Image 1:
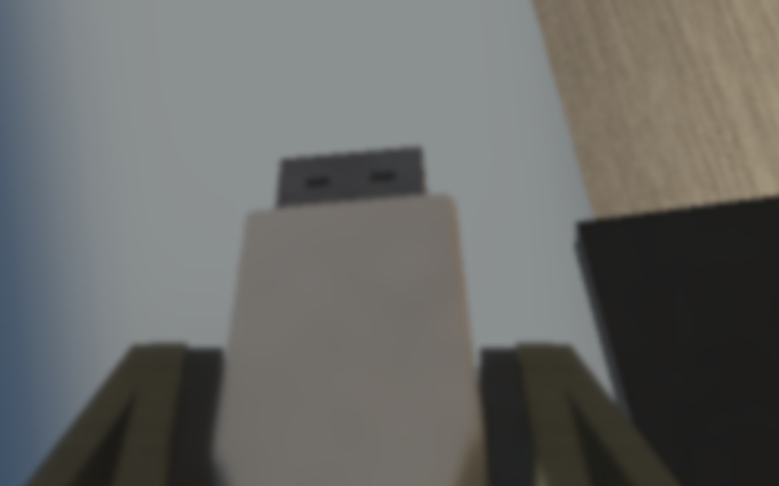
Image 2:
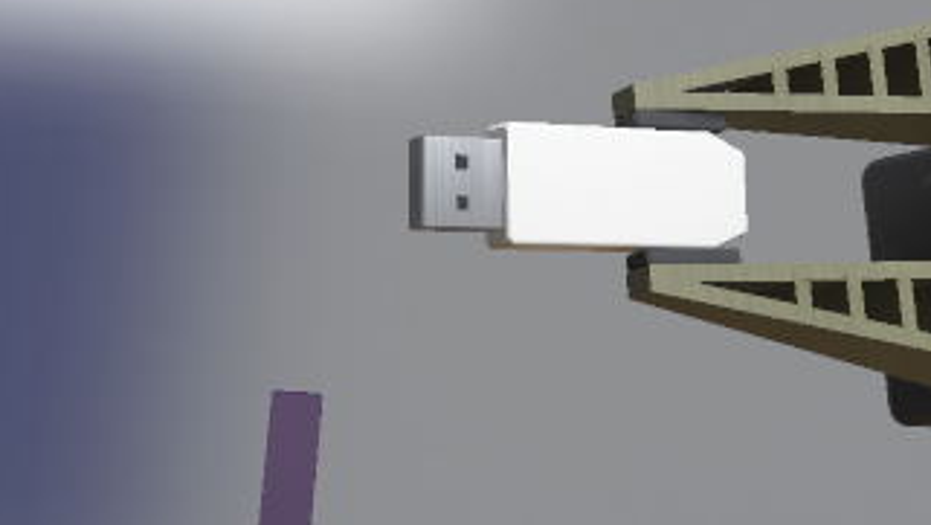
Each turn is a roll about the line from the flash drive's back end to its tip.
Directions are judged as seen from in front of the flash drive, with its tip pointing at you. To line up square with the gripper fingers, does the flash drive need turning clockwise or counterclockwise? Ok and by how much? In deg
6° counterclockwise
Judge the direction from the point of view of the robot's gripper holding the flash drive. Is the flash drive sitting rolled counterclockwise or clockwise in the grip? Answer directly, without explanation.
Counterclockwise
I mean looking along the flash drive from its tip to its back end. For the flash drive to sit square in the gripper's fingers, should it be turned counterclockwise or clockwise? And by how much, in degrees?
6° counterclockwise
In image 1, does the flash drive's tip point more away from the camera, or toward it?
Away
